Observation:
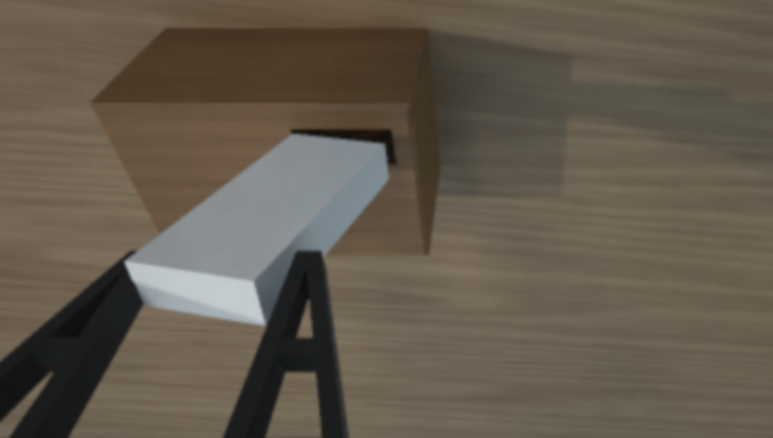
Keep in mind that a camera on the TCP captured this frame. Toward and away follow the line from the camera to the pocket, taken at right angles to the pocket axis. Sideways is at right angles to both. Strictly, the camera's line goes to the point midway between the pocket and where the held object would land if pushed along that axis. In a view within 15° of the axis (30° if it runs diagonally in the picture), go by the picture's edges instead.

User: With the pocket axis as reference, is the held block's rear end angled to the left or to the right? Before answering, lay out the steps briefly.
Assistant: Leading end at (340, 156)
50 mm back along its center line: (225, 265)
If it were straight, that would be at (289, 301)
The difference has a component of 72.4 px to the left
At about 5.51 px/mm, that's 72.4 / 5.51 = 13.1 mm
Its rear end leans asin(13.1 / 50) = 15° that way, so its leading end points to the right
=> Left

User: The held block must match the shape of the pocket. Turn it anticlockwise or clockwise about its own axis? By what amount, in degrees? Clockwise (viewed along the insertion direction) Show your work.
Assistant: Across its leading end, its midline runs from (338, 138) to (343, 174)
Matched to the pocket, that would run from (338, 138) to (343, 174)
So it's rolled about 0°
=> 0 degrees

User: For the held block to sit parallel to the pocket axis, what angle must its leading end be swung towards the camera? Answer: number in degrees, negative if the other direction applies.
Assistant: 3

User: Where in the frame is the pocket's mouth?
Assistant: (344, 147)

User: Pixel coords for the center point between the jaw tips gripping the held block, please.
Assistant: (229, 259)

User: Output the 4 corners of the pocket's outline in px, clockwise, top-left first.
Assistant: (289, 128), (391, 129), (396, 164), (300, 164)

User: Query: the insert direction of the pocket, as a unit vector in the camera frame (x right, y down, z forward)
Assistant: [0.00, -0.69, 0.72]

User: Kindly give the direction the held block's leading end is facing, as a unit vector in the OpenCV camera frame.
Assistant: [0.21, -0.55, 0.81]

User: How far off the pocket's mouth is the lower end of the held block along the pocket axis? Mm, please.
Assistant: 4.6 mm

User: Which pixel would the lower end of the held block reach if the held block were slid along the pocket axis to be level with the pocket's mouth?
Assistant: (344, 147)
